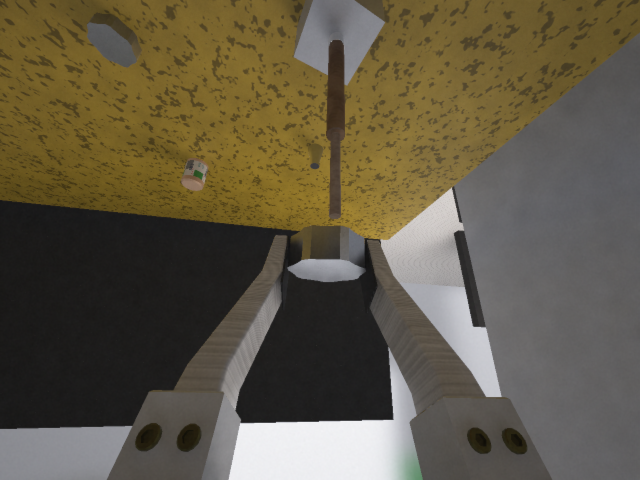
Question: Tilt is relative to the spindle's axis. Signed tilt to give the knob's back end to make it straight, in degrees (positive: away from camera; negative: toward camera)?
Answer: +2°
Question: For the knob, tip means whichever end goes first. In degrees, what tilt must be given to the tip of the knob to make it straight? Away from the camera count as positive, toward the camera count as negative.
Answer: -2°
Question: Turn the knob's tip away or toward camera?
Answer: toward
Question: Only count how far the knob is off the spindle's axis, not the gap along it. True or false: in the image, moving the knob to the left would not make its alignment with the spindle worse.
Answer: False
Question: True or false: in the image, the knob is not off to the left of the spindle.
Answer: False
